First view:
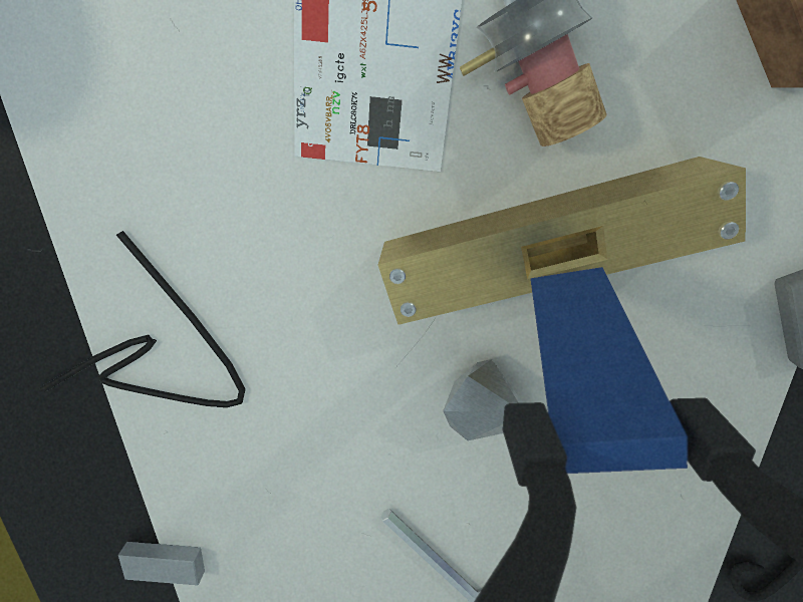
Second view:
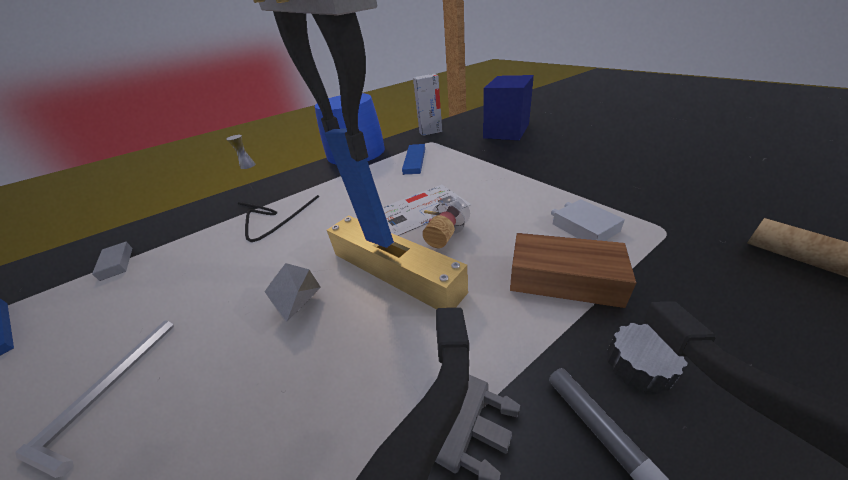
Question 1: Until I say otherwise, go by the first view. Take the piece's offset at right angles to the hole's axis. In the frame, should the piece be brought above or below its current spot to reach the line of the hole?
Above
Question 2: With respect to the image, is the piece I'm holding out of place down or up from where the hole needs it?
down
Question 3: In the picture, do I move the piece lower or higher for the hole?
Move it higher in the picture.
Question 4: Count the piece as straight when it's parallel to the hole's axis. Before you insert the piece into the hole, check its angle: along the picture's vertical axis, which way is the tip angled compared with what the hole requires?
Up
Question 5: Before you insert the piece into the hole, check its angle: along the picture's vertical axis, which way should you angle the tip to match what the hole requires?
Down
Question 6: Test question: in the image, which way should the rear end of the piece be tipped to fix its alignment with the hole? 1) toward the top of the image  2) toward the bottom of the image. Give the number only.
1
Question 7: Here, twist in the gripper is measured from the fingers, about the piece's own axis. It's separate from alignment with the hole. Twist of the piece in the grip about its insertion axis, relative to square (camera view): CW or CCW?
CCW
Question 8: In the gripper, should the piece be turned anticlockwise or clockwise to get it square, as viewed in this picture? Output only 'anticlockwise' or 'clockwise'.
clockwise
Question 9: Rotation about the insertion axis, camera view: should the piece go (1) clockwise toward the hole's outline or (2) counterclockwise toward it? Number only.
2
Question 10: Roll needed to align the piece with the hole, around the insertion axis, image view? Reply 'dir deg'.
ccw 2
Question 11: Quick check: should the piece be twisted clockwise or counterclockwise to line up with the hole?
counterclockwise
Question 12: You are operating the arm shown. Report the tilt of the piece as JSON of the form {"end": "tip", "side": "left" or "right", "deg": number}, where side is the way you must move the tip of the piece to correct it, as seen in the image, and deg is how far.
{"end": "tip", "side": "left", "deg": 8}
